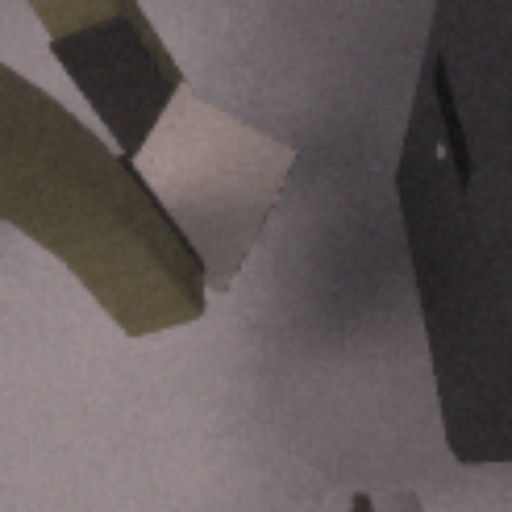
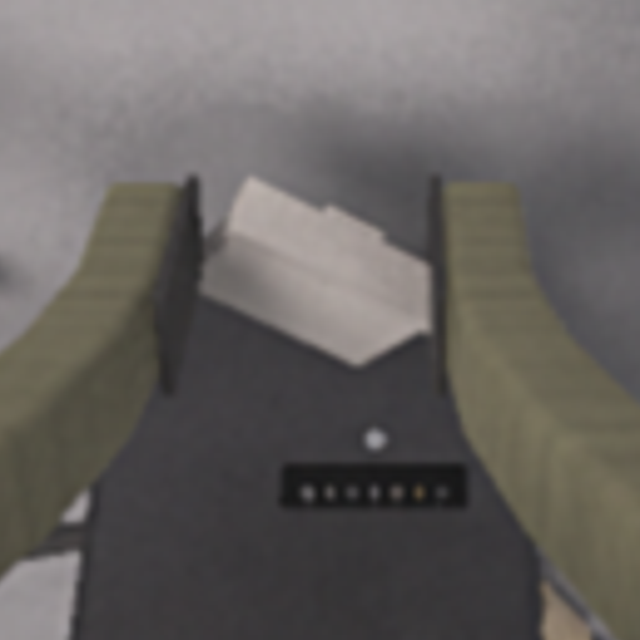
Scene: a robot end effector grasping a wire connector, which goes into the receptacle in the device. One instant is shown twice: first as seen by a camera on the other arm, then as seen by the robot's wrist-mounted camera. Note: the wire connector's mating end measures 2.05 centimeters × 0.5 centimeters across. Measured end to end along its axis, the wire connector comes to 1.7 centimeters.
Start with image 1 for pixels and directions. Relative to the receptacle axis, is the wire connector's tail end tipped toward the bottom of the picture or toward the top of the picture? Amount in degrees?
up, 29.0°

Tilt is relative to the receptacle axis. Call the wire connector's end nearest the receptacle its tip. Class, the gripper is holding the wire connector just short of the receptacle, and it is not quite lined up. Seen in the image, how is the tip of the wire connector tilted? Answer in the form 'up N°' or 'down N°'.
down 29.0°
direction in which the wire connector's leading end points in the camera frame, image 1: [0.88, 0.47, -0.06]
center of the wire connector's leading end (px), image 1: (263, 223)
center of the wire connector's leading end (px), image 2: (279, 304)
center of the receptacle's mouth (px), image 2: (374, 485)
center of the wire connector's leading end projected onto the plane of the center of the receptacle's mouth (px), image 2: (293, 420)
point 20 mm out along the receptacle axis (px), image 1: (296, 121)
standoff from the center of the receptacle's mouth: 24.4 mm
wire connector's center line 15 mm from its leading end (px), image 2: (336, 262)

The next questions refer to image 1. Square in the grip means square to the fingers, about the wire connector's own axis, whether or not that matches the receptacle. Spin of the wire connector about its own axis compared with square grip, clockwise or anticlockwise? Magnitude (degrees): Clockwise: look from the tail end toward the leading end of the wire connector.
clockwise, 18.3°

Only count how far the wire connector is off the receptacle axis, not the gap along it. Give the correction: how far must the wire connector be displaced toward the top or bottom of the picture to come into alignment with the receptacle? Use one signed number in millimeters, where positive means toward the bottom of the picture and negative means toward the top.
-12.6 mm

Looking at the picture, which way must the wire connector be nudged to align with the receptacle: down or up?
Up
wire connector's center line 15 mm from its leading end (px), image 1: (156, 166)
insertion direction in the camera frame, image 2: [0.00, 0.60, 0.80]
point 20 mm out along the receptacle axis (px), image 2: (371, 397)
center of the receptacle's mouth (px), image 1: (451, 121)

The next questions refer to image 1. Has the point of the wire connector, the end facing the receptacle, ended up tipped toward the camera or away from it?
Toward the camera

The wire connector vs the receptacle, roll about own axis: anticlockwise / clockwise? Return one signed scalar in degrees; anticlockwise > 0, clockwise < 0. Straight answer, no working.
-14.7
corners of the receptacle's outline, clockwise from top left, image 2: (280, 463), (468, 463), (469, 508), (278, 508)
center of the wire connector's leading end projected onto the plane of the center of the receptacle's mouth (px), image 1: (452, 220)
